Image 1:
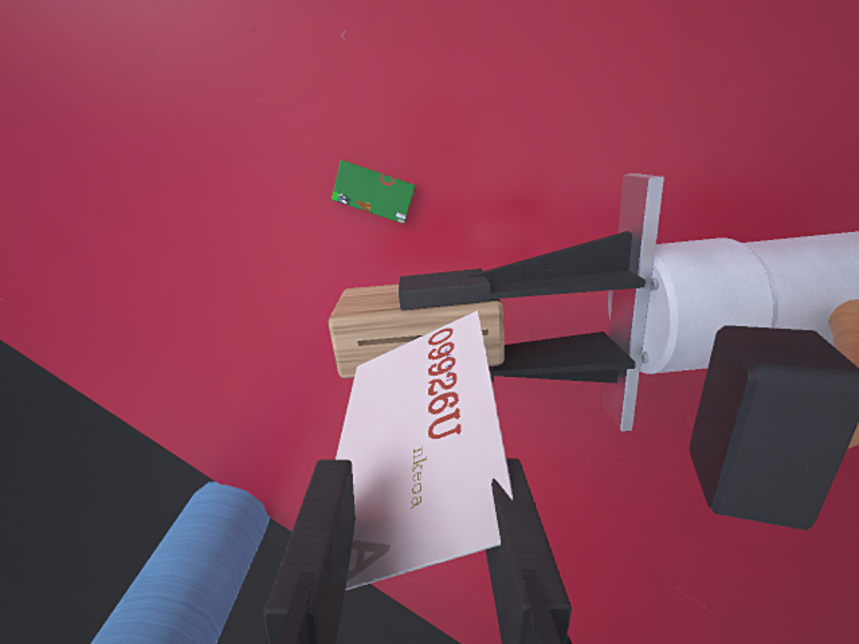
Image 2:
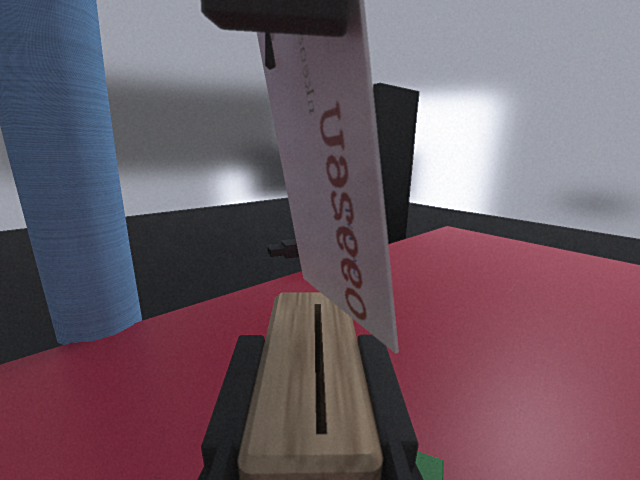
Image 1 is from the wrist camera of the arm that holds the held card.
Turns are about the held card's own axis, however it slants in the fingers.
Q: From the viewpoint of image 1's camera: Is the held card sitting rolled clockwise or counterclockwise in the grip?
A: counterclockwise
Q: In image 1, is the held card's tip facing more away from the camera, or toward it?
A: away
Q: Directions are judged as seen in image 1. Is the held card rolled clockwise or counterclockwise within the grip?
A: counterclockwise
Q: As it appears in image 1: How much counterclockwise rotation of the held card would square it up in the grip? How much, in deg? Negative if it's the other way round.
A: -30
